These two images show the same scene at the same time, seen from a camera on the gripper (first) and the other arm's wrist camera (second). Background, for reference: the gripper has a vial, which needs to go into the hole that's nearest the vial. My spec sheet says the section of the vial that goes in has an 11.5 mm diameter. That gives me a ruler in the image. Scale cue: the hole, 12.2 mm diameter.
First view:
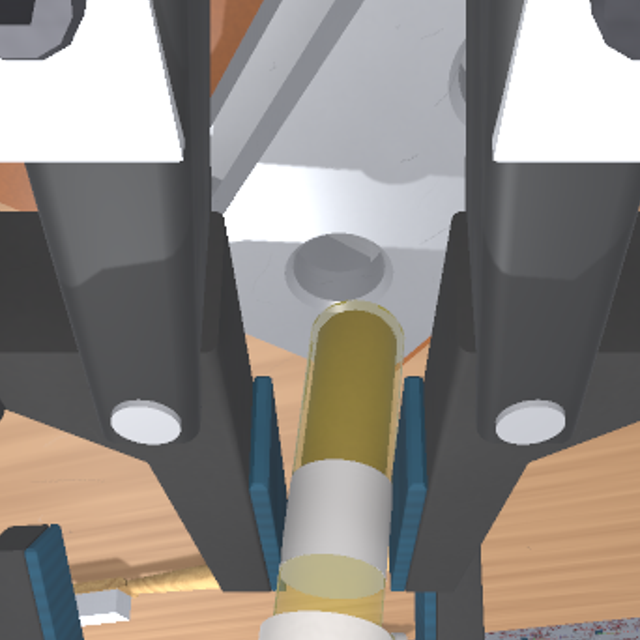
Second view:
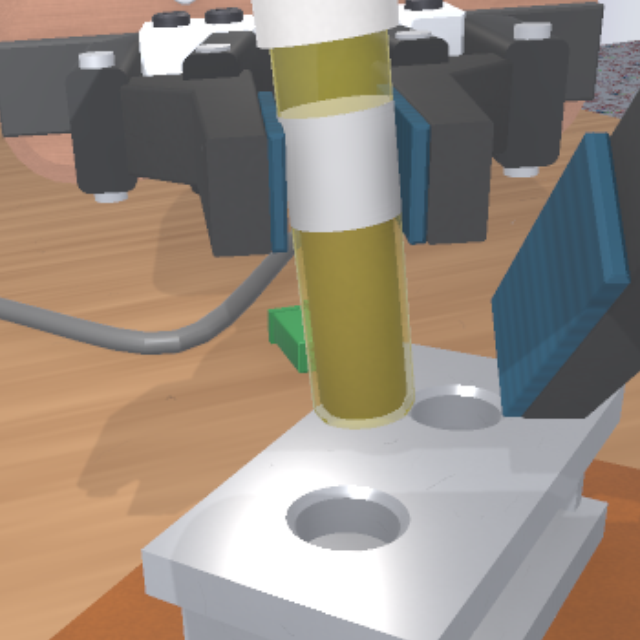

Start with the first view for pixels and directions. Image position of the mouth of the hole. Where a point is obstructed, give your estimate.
(339, 275)
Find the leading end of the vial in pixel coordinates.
(358, 331)
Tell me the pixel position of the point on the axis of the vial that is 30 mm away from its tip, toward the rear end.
(335, 549)
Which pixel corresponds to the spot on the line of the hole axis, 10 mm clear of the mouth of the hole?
(339, 338)
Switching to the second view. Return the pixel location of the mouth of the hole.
(347, 516)
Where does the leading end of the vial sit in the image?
(364, 409)
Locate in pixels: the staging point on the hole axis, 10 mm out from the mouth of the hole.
(347, 440)
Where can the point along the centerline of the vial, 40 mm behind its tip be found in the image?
(327, 36)
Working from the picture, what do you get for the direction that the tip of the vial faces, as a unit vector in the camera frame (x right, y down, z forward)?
[0.16, 0.89, 0.43]
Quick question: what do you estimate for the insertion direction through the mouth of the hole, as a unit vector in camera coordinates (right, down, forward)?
[0.06, 0.88, 0.48]
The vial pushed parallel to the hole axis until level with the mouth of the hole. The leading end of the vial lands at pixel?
(363, 499)
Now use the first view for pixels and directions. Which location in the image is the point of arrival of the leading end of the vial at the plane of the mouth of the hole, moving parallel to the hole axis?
(357, 253)
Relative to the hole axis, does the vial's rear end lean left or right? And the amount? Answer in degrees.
left, 5 degrees
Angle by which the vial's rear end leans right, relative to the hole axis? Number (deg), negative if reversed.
-5
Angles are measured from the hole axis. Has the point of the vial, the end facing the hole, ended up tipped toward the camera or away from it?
Away from it
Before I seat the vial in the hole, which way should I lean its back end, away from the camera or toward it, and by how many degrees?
Away from the camera, by 3 degrees.
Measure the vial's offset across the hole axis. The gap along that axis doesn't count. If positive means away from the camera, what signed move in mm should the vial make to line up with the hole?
+3.8 mm
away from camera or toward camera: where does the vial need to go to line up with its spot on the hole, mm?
away from camera, 3.8 mm
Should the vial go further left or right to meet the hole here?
left
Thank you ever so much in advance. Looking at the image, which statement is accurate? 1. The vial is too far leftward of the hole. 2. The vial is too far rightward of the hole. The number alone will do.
2
